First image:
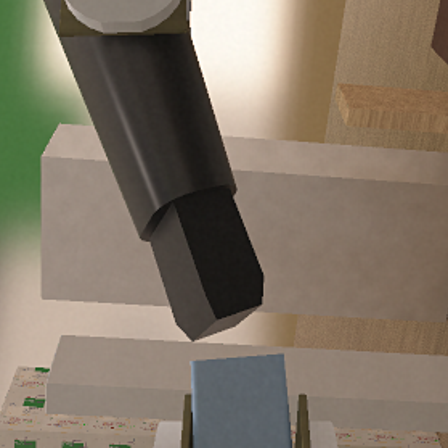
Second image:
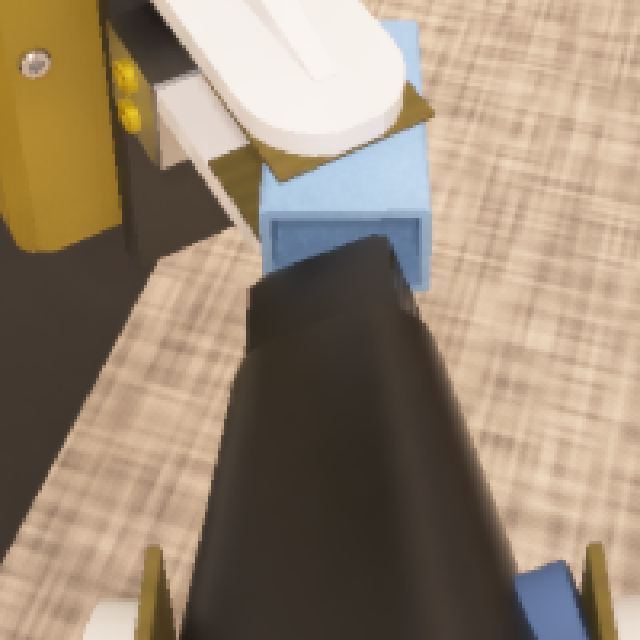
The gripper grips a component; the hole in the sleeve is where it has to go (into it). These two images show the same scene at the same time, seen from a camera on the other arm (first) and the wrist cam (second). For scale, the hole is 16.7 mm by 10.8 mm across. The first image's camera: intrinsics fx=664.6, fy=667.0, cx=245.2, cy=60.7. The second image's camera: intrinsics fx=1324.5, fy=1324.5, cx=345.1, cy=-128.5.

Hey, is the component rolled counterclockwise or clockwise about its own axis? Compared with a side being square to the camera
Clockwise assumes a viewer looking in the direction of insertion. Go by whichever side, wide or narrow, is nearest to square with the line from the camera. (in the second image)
counterclockwise
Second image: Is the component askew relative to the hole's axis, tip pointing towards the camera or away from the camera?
away
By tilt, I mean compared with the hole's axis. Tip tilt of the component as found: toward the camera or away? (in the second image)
As found, the tip is tilted 17° away from the camera.
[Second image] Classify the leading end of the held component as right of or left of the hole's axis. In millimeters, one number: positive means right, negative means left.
-1
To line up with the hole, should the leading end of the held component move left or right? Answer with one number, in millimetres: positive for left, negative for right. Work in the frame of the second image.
-1
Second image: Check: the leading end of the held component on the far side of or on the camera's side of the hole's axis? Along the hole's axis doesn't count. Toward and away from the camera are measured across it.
camera's side
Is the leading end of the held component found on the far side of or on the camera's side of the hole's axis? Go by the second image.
camera's side
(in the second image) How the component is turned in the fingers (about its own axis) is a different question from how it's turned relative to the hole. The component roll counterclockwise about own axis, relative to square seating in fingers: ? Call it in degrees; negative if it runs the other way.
20
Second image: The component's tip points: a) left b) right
a
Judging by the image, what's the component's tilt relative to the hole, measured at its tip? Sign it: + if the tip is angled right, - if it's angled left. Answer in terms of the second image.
-3°
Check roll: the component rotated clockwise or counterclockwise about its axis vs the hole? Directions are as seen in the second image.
counterclockwise
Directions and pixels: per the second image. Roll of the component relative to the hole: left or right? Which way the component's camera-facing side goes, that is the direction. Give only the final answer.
left
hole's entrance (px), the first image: [235, 360]
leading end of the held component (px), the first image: [226, 323]
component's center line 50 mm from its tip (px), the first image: [133, 58]
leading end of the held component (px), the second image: [333, 282]
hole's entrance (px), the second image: [346, 253]
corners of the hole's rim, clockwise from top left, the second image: [269, 219], [420, 217], [420, 285], [274, 287]
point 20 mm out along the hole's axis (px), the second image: [345, 407]
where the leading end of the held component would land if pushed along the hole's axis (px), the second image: [334, 246]
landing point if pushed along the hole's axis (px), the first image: [228, 360]
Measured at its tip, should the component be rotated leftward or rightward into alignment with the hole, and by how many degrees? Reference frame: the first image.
Leftward, 17°
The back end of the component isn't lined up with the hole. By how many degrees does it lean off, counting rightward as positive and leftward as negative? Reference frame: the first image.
-17°
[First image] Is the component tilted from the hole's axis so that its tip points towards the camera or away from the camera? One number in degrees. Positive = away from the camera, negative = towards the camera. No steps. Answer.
-3
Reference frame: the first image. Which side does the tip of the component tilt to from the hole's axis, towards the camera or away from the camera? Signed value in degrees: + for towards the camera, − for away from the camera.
3
